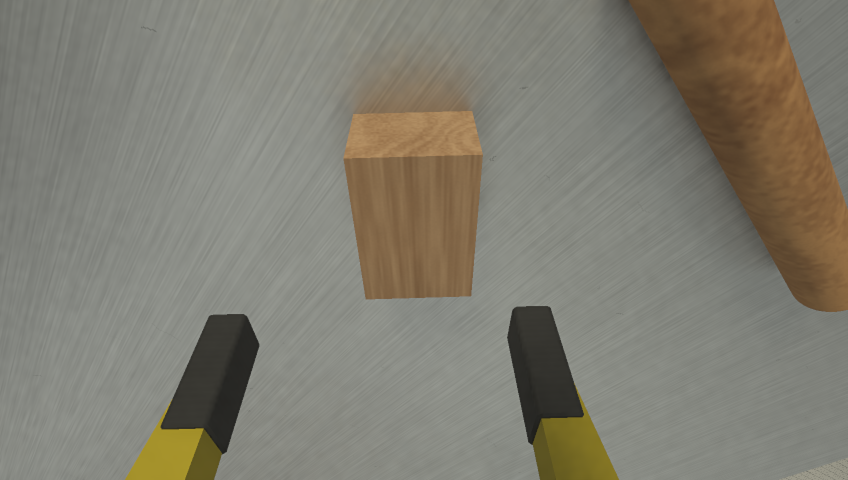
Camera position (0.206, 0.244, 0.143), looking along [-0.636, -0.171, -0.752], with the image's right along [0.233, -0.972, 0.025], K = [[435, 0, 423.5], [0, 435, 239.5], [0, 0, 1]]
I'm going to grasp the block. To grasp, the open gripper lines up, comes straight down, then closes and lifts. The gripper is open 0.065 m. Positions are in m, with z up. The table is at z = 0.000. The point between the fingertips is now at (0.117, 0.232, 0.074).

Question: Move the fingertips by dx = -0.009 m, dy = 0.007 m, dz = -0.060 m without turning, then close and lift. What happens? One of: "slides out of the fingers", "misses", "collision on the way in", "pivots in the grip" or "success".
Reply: collision on the way in
